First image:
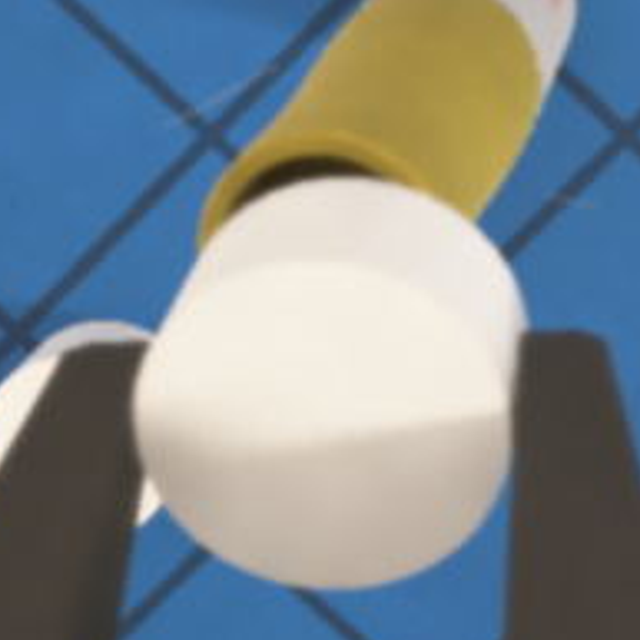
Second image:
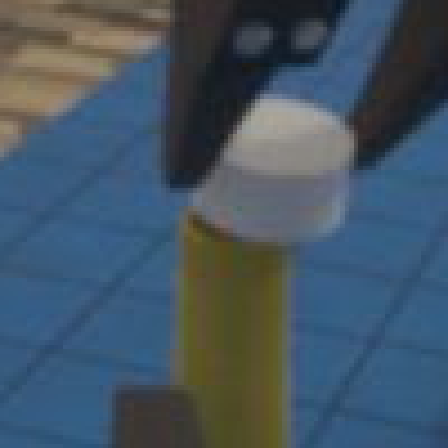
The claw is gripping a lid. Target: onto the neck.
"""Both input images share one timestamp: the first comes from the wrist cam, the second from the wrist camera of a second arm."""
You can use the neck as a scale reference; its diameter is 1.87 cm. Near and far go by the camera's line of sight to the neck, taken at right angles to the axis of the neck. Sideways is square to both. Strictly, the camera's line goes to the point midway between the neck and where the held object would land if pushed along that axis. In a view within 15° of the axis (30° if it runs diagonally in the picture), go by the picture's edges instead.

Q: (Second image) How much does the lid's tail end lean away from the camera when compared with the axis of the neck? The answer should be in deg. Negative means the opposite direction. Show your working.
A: If it were straight, the lid would be seen about 66° from end-on
It's seen about 59° from end-on
Its tail end leans 66 - 59 = 7° toward the camera, so its leading end points away from the camera
Answer: -7
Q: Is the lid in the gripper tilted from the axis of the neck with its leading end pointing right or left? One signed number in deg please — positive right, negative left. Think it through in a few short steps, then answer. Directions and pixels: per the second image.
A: Leading end at [267, 202]
10 mm back along its center line: [275, 149]
If it were straight, that would be at [270, 145]
The difference has a component of 5.1 px right
At about 6.23 px/mm, that's 5.1 / 6.23 = 0.8 mm
Its tail end leans asin(0.8 / 10) = 5° that way, so its leading end points left
Answer: -5
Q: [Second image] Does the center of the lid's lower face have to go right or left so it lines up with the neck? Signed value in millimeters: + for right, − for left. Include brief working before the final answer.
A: Leading end at [267, 202], neck at [236, 221]
Gap along the axis ≈ 4.7 mm
Pushed straight on, it lands at [266, 228]
Its miss has a component of 30.4 px right
Scale that way ≈ 6.1 px/mm
Offset = 30.4 / 6.1 = 5.0 mm
Answer: -5.0
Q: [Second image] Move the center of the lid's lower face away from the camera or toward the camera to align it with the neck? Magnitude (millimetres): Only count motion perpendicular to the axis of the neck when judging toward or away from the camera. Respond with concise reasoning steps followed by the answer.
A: The second image: leading end at [267, 202], neck at [236, 221]
The first image: leading end at [356, 333], neck at [321, 253]
Let g be the gap along the axis, d the offset away from the second image's camera, and s the offset to the right in the second image
s ≈ 5.0 mm
In the second image it looks 3.2 mm out along the axis: 0.91 g + 0.41 d = 3.2
In the first image it looks 3.3 mm out along the axis: 0.38 g - 0.92 d - 0.13 s = 3.3
Solving: g = 4.6 mm, d = -2.4 mm
Answer: 2.4 mm away
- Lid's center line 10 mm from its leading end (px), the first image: [330, 409]
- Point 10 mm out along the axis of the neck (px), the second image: [238, 165]
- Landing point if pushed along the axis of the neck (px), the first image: [368, 310]
